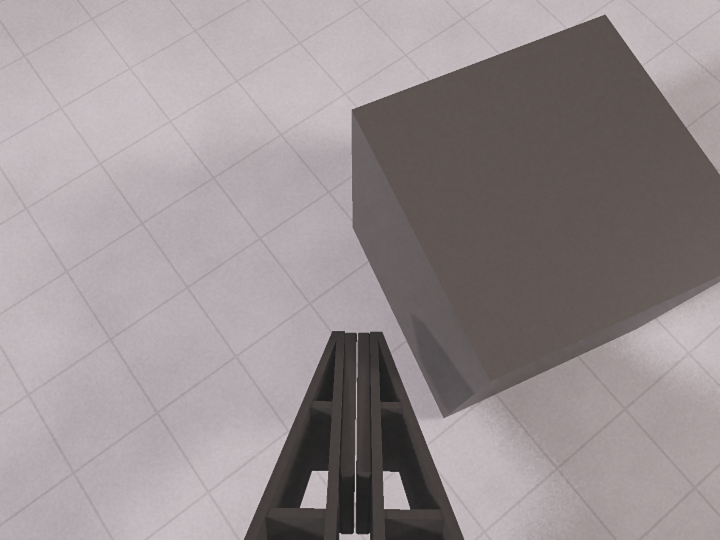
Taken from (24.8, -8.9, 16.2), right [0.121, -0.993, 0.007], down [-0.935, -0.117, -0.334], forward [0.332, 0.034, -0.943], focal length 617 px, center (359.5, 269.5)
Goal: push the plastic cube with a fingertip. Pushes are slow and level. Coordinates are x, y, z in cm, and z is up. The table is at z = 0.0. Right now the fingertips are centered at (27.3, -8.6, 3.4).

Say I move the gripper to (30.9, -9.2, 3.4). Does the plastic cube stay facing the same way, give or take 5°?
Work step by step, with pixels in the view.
The push goes from (357, 360) to (400, 209).
In the view, it goes mostly up.
The center of mass is at (516, 236). Projected to the push's height, it's at (521, 229).
The push's line passes left of the center of mass.
Pushing up, left of the center of mass, turns it clockwise.
Answer: No.

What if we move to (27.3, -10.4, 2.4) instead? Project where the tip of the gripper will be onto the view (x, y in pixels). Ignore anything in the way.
(437, 378)

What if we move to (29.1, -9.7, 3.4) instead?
(417, 283)

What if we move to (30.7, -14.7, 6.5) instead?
(718, 180)

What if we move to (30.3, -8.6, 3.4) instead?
(373, 230)

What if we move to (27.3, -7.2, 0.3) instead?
(301, 376)
